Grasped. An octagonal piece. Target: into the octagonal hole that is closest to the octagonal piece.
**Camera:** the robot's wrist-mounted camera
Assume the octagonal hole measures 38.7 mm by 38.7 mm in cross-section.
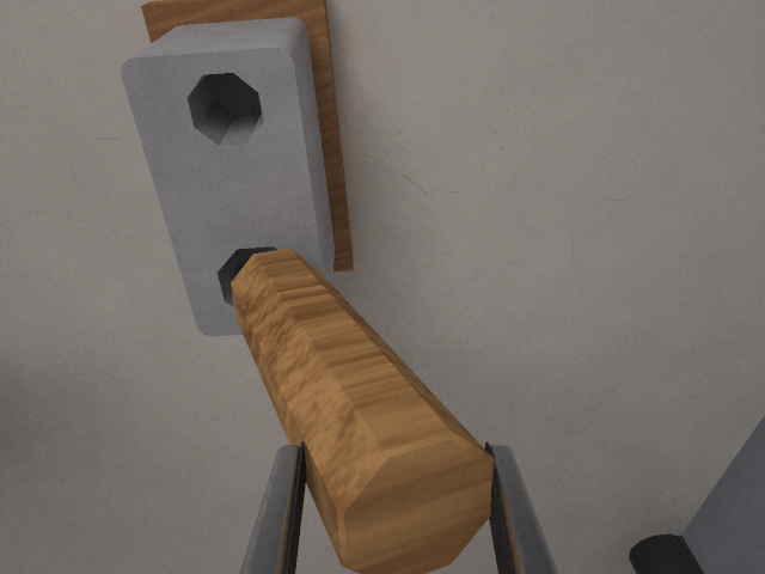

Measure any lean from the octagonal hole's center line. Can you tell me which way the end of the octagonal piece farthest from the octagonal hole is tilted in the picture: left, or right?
Right

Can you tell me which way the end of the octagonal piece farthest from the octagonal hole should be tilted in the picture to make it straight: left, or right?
Left

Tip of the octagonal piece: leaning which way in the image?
Left

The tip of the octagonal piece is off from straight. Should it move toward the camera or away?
toward

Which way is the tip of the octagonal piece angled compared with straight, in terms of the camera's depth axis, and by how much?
Away from the camera, 18.0°

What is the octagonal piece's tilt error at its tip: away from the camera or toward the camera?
The tip is off by 18.0° away from the camera.

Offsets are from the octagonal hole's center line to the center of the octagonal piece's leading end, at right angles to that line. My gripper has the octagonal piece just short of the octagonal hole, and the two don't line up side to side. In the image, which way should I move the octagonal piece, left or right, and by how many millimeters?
Left, 6 mm

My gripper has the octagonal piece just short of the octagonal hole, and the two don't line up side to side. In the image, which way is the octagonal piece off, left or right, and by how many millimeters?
Right, 6 mm

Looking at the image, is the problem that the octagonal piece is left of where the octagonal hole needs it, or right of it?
It's right of it.

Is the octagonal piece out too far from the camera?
No
